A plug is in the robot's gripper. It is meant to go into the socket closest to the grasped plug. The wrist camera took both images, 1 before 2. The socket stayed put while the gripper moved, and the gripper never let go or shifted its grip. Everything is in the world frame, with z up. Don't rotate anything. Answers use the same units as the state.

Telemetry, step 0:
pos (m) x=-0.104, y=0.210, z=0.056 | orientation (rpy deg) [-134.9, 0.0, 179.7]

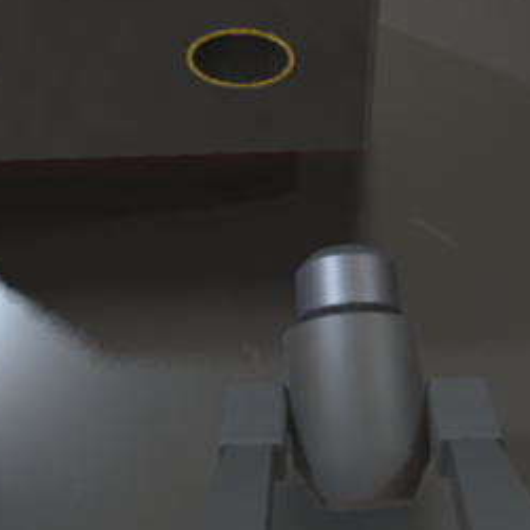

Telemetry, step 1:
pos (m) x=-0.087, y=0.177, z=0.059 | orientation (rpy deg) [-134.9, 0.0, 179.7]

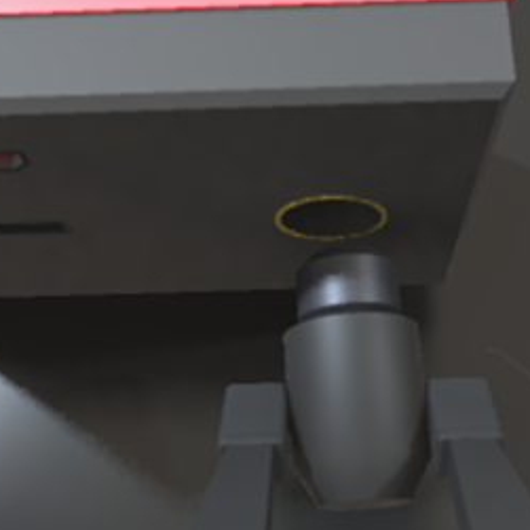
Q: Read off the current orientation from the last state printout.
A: [-134.9, 0.0, 179.7]
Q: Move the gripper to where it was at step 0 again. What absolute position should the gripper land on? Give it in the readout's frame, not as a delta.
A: x=-0.104, y=0.210, z=0.056
